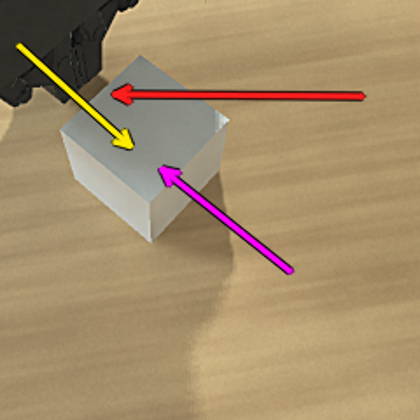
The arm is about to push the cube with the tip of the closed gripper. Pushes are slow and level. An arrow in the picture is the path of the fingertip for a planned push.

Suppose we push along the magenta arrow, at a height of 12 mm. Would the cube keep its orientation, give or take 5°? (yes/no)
yes

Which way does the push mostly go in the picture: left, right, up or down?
left

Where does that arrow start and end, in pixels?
From (289, 271) to (162, 169)
